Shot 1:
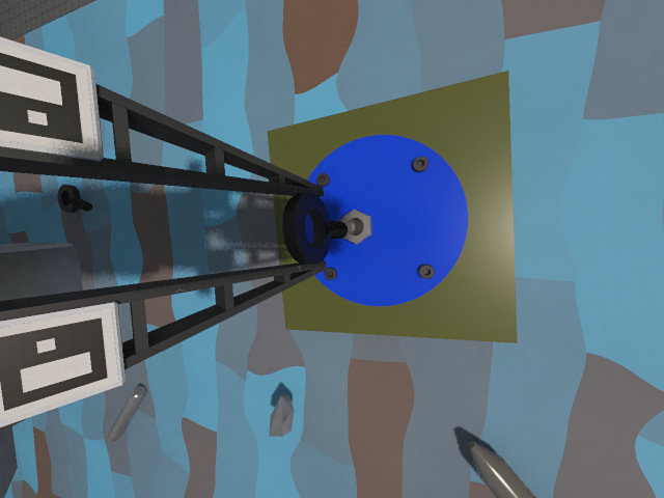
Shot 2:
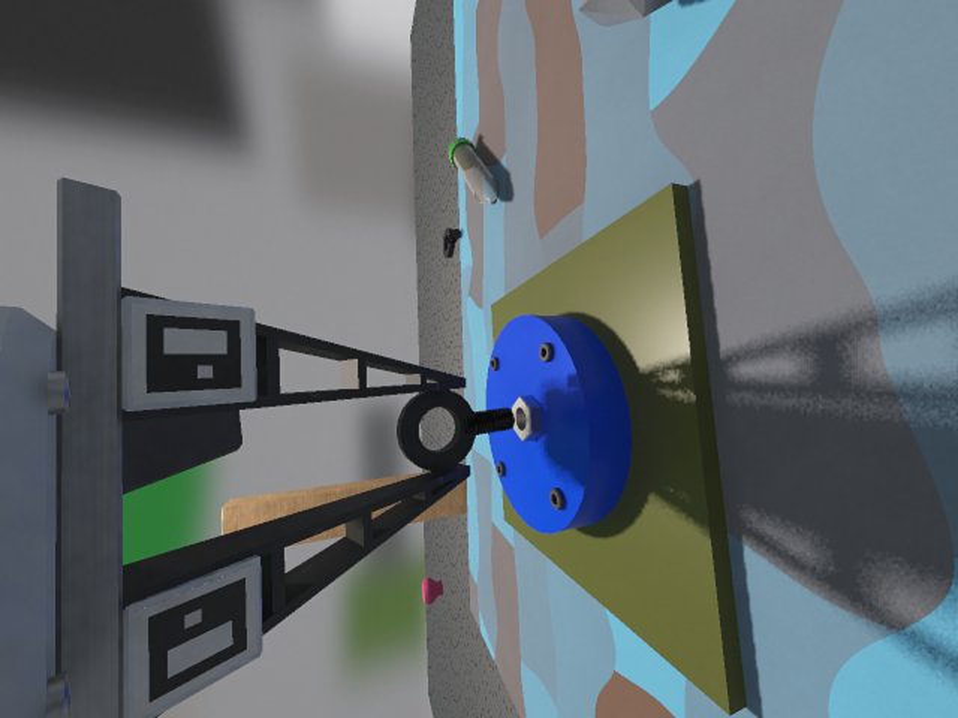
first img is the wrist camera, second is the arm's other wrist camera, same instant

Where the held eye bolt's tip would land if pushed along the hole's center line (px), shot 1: (344, 230)
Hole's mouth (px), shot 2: (520, 418)
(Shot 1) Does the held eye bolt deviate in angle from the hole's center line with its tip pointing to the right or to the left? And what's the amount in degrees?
8 degrees right
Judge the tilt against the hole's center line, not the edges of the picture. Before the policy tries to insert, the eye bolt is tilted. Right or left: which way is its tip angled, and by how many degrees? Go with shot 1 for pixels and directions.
Right, 8 degrees
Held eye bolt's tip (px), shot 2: (509, 418)
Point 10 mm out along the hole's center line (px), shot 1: (349, 226)
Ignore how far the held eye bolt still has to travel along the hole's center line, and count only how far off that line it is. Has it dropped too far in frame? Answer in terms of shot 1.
Yes
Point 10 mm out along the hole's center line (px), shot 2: (495, 421)
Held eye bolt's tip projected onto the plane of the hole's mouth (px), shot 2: (527, 416)
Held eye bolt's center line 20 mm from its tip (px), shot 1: (318, 229)
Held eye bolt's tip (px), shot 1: (340, 230)
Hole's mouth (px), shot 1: (354, 226)
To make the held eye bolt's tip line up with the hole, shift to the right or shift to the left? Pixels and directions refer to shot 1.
Right
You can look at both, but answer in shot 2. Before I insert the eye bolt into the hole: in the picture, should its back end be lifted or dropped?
Lifted
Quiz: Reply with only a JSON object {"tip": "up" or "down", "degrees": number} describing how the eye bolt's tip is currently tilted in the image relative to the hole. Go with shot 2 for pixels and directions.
{"tip": "up", "degrees": 3}
